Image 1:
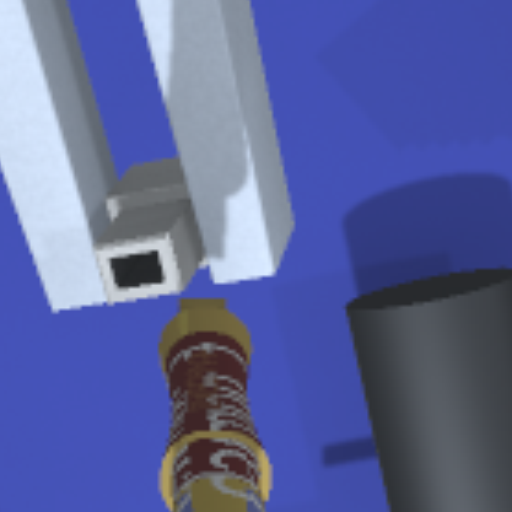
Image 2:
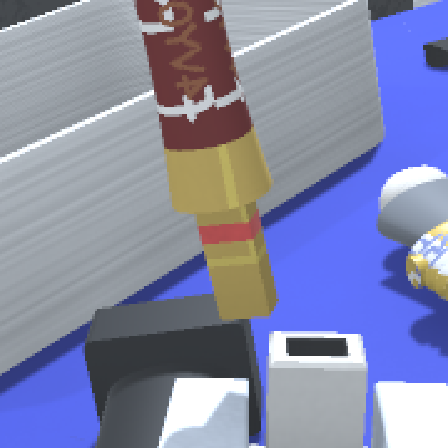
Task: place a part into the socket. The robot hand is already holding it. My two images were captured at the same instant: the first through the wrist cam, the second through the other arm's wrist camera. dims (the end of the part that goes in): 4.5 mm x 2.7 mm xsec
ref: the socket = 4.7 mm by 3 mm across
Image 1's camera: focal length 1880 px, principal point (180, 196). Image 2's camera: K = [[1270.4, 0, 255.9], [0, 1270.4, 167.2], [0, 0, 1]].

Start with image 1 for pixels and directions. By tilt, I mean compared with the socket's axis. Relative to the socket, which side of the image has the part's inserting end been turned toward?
Left
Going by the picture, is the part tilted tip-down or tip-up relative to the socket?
tip-down
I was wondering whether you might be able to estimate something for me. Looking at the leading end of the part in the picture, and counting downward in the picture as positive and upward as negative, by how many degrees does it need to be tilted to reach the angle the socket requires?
-3°
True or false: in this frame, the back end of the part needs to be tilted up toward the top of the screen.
False
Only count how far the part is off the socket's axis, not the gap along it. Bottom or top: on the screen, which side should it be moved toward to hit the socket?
top
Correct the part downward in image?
No
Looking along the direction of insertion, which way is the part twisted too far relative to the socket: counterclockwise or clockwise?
clockwise
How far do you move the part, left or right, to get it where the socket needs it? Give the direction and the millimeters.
6.5 mm left
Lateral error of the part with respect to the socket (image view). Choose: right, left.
Right
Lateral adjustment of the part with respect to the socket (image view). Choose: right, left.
Left
